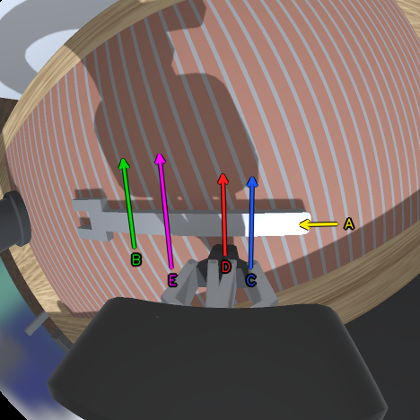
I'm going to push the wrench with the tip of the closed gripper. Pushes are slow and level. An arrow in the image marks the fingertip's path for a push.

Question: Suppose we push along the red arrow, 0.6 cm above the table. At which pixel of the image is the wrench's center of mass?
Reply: (160, 222)

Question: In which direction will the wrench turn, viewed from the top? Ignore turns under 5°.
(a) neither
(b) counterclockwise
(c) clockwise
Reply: b
